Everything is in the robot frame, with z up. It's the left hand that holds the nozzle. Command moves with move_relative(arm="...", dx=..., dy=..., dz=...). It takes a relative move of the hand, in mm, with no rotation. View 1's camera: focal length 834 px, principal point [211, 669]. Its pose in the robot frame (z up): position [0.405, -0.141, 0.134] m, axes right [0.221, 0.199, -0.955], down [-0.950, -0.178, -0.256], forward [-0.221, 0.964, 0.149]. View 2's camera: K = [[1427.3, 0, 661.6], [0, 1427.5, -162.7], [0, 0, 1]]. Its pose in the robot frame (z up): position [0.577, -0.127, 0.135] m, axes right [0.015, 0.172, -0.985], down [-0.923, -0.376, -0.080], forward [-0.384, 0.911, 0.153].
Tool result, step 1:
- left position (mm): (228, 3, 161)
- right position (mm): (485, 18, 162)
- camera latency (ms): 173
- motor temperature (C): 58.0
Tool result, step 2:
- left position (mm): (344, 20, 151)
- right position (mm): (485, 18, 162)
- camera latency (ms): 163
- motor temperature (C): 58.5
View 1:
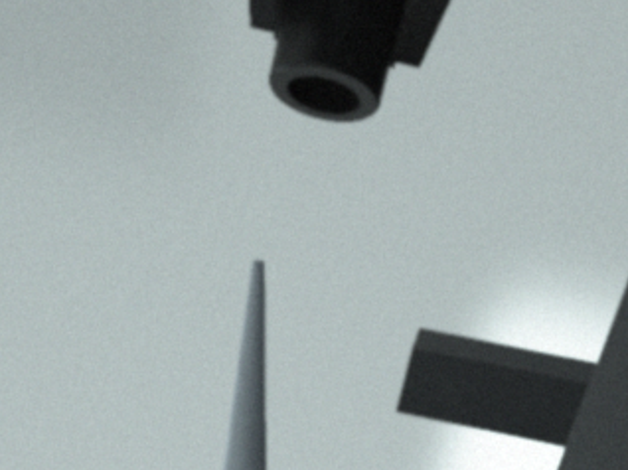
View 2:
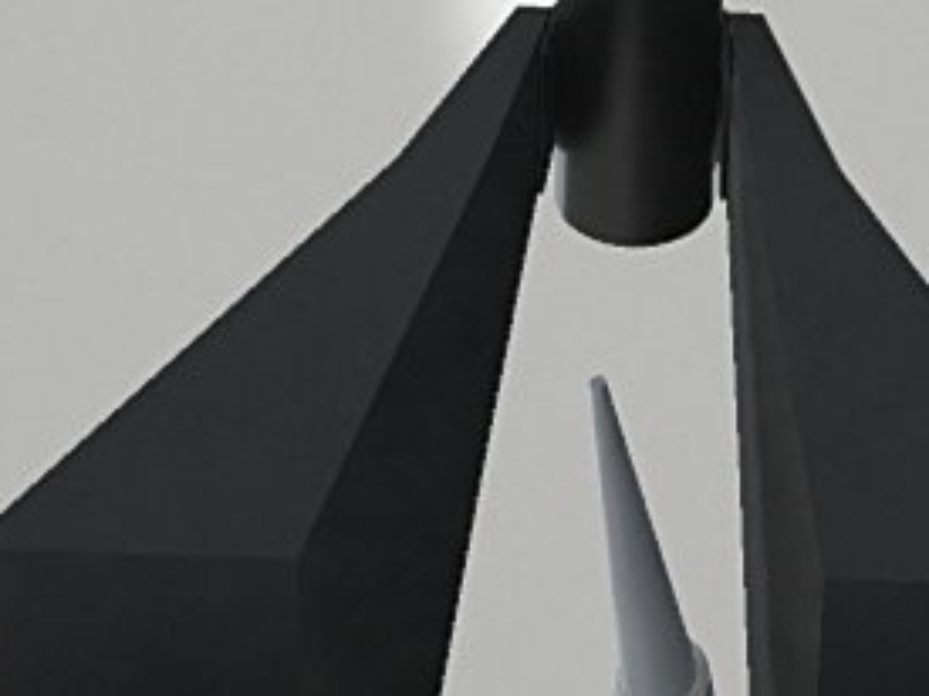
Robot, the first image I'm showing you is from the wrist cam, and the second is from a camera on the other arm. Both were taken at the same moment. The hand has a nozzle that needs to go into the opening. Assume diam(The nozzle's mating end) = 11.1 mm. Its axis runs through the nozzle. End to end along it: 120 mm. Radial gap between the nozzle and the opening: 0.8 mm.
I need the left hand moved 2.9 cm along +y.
move_relative(arm="left", dx=0, dy=29, dz=0)
